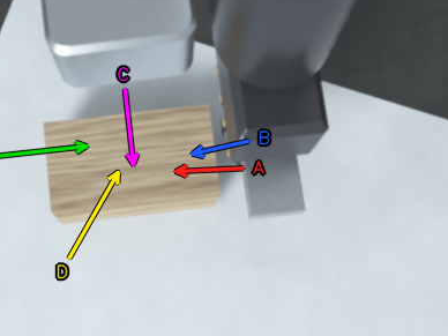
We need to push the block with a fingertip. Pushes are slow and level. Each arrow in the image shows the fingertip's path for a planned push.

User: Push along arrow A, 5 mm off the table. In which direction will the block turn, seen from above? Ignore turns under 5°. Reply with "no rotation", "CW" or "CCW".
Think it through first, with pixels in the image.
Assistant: The push goes from [242, 168] to [176, 171].
In the image, it goes mostly left.
The center of mass is at [132, 166]. Projected to the push's height, it's at [133, 172].
The push's line passes through the center of mass.
Pushing left, through the center of mass, slides it with almost no turn.
Answer: no rotation
